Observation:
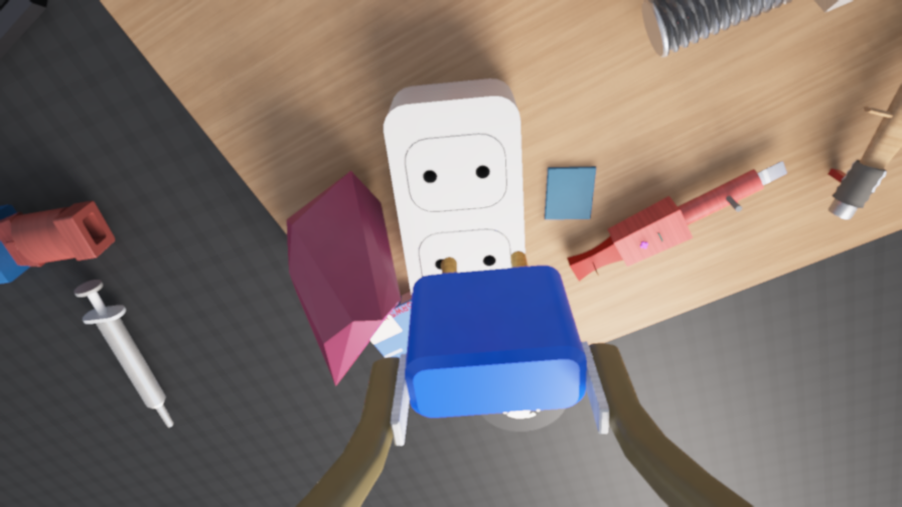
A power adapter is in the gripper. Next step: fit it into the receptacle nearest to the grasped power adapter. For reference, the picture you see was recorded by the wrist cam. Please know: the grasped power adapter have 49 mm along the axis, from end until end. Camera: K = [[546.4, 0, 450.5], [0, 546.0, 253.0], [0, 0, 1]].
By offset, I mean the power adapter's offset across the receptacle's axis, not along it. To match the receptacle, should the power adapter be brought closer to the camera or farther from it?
Closer
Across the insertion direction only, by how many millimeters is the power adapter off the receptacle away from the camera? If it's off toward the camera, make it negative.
+3 mm
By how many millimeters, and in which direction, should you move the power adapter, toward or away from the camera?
3 mm toward the camera
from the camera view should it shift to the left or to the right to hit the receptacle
to the left
